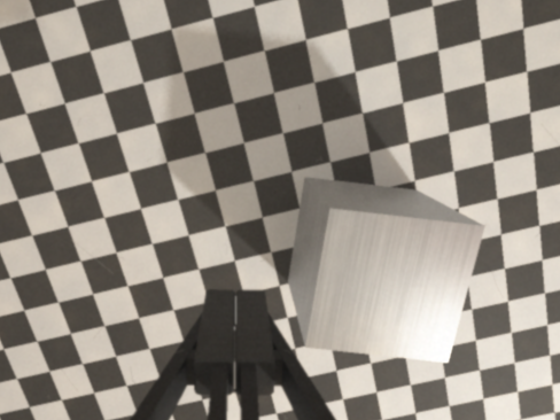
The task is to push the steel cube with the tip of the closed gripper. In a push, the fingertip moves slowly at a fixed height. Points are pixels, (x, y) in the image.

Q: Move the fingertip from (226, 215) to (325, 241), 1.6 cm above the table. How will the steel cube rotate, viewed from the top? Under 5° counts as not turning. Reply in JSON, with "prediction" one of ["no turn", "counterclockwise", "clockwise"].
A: {"prediction": "no turn"}
